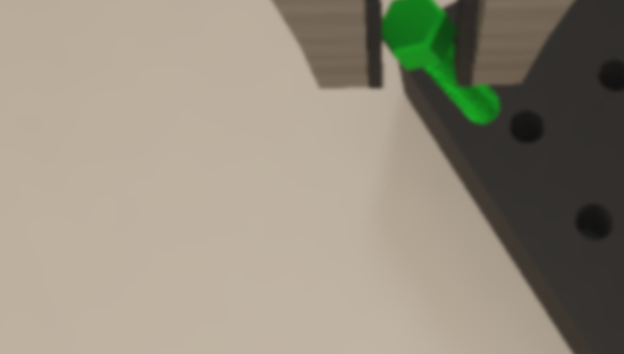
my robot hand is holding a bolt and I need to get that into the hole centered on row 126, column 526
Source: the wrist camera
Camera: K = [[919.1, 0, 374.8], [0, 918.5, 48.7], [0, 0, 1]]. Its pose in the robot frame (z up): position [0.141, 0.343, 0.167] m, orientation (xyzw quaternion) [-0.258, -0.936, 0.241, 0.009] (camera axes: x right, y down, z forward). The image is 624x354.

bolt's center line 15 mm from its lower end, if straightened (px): x=483, y=60

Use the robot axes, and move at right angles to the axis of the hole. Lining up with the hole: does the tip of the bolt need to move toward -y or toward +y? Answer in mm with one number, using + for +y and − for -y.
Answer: -4
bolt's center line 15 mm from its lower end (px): x=444, y=62
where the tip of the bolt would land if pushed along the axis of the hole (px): x=484, y=178
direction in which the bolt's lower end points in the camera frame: [0.43, 0.44, 0.79]

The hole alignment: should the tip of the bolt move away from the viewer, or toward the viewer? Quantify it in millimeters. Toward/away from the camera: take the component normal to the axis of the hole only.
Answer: 10 mm away

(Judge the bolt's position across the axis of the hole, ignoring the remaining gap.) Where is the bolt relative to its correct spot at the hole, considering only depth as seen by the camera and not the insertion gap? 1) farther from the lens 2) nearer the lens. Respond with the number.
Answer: 2
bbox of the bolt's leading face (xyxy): [467, 92, 500, 124]

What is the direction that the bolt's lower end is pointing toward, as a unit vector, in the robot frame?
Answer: [-0.27, 0.19, -0.94]
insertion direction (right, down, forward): [0.11, 0.46, 0.88]

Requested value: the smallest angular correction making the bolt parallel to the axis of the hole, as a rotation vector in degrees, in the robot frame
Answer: [-11, -16, 0]

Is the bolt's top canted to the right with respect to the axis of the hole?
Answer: no
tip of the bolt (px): x=484, y=108
